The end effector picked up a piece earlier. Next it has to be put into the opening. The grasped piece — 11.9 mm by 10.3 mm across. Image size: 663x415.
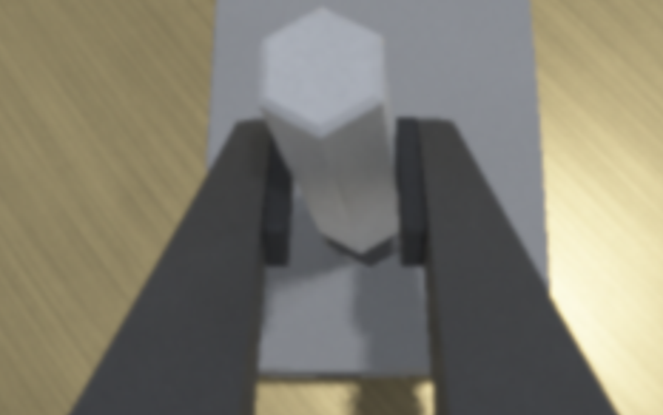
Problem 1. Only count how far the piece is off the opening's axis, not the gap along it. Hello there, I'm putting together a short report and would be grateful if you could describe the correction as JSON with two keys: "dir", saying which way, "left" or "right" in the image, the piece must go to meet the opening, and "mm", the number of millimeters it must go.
{"dir": "right", "mm": 1.0}
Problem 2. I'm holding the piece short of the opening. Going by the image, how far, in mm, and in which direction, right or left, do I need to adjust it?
1.0 mm, right
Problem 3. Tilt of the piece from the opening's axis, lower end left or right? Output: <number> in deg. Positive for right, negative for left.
+2
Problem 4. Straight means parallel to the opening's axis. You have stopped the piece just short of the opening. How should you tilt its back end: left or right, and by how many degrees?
Right, 2°
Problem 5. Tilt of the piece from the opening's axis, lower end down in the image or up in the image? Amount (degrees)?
Down, 1°
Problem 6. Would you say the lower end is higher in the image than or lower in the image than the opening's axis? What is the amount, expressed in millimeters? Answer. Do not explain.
Higher, 0.4 mm
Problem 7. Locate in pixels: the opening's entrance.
(369, 220)
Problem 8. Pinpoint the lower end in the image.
(360, 210)
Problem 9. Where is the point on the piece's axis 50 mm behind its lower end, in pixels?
(321, 72)
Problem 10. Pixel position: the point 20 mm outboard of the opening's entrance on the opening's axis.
(366, 185)
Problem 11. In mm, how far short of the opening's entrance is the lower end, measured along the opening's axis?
Unclear from nearly end-on: roughly 0 to 14 mm. A side view would settle it.
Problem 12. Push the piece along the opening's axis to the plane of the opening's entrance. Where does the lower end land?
(361, 217)
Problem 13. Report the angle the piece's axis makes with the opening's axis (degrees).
3°
